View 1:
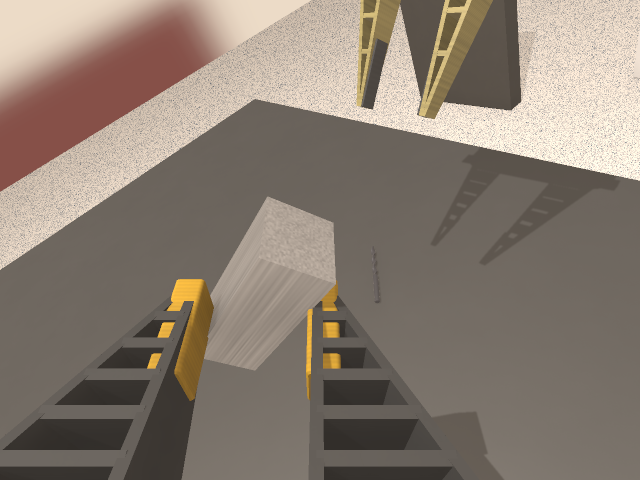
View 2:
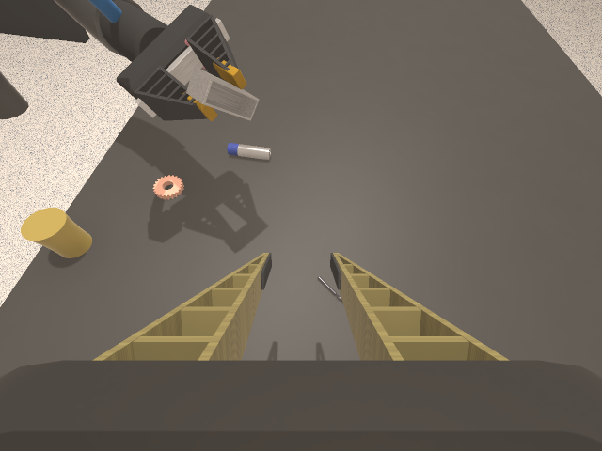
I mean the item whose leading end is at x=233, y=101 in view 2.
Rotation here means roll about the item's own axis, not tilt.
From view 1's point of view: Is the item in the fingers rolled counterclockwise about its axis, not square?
No
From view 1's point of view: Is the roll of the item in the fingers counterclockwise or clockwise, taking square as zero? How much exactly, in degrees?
Clockwise, 29°
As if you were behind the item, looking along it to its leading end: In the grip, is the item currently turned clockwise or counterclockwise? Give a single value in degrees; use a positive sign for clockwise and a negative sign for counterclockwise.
29
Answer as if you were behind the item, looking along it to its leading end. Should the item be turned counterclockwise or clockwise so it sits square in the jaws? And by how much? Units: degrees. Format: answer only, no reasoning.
Counterclockwise, 29°
